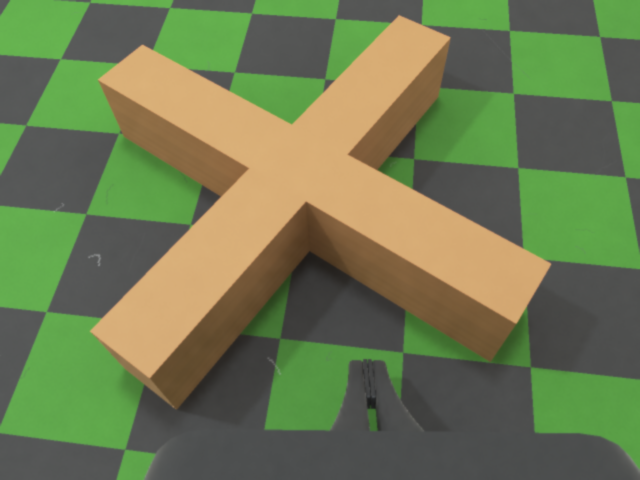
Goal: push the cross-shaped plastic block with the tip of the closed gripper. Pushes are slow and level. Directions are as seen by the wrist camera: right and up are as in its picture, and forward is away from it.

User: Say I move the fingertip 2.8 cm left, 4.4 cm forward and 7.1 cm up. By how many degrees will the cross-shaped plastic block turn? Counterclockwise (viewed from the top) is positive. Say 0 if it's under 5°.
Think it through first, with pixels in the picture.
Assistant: The push goes from [367, 364] to [285, 153].
In the picture, it goes mostly up.
The center of mass is at [300, 189]. Projected to the push's height, it's at [301, 197].
The push's line passes through the center of mass.
Pushing up, through the center of mass, slides it with almost no turn.
Answer: 0
